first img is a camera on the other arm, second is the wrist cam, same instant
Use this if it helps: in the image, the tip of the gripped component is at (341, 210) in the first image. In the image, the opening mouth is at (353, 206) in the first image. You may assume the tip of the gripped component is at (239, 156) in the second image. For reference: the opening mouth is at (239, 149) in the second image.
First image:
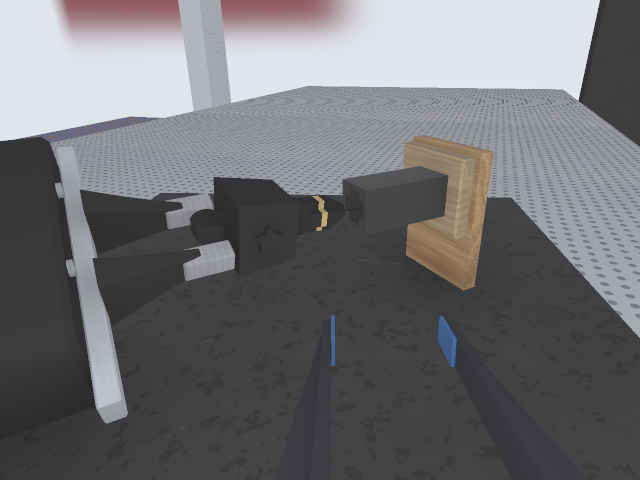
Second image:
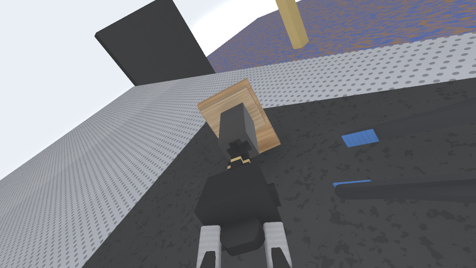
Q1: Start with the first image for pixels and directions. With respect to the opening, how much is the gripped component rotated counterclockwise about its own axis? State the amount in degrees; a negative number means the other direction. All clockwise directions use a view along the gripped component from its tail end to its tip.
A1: -5

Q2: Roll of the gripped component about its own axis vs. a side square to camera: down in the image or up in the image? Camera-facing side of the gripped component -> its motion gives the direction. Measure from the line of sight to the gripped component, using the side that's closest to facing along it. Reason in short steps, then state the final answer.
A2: Across its tip, its midline runs from (341, 216) to (342, 203)
Square to the camera, that would run from (342, 216) to (340, 203)
So it's rolled about 26° down in the image
=> Down

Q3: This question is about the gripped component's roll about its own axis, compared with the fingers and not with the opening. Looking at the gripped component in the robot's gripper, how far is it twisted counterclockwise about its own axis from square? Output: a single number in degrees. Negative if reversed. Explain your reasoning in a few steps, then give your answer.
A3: Across its tip, its midline runs from (341, 216) to (342, 203)
Square in the fingers, that would run from (340, 214) to (343, 205)
So it's rolled about 20° counterclockwise
=> 20

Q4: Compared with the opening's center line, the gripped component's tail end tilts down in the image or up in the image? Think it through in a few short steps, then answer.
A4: Tip at (341, 210)
50 mm back along its center line: (229, 225)
If it were straight, that would be at (229, 233)
The difference has a component of 8.0 px up in the image
At about 2.63 px/mm, that's 8.0 / 2.63 = 3.0 mm
Its tail end leans asin(3.0 / 50) = 3° that way, so its tip points down in the image
=> Up

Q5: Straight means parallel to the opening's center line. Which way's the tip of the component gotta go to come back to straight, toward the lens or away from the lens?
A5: Toward

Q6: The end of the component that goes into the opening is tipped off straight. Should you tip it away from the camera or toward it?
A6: toward
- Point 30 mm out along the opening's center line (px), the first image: (291, 219)
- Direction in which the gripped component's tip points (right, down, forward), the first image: [0.87, -0.15, 0.47]
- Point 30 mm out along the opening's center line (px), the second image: (241, 182)
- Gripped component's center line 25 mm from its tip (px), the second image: (240, 182)
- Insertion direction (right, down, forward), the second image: [-0.03, -0.53, 0.85]
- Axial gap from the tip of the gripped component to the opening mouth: 6.2 mm
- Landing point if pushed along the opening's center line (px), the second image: (239, 150)
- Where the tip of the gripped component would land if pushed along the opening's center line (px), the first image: (353, 207)

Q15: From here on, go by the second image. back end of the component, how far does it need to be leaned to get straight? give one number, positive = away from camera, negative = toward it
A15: +4°

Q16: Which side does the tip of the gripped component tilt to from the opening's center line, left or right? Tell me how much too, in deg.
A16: 1° right
